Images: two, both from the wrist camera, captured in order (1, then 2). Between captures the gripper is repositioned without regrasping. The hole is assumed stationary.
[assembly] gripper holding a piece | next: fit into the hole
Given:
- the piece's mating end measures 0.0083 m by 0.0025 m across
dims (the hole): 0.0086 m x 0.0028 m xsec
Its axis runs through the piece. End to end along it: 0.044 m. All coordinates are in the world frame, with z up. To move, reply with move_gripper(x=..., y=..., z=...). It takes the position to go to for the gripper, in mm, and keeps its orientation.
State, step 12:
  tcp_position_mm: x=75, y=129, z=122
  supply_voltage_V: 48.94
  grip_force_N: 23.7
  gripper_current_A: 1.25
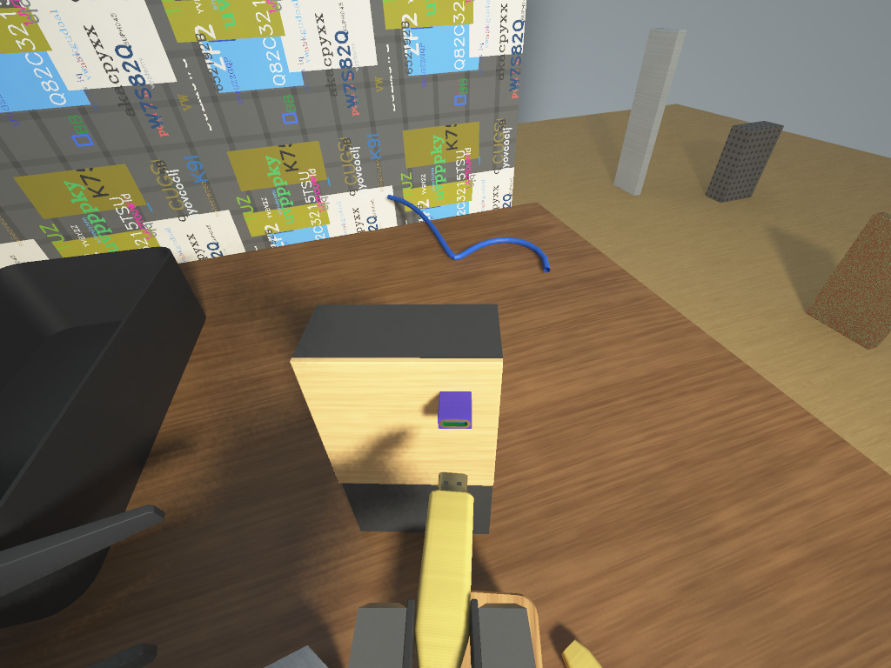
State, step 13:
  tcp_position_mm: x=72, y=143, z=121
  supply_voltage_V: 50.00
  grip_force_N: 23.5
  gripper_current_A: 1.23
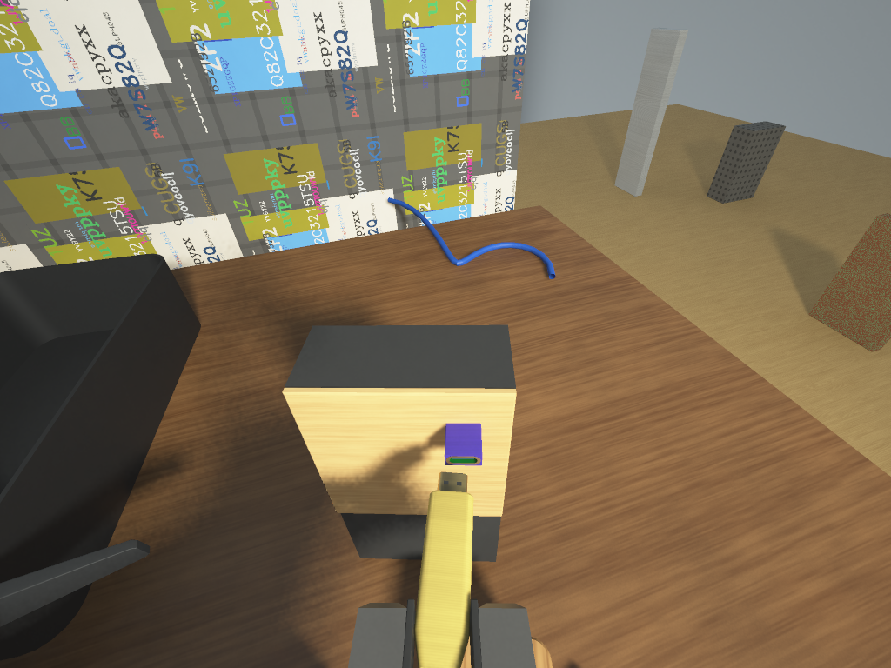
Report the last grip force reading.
23.5 N
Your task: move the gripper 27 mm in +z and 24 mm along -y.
move_gripper(x=72, y=119, z=148)
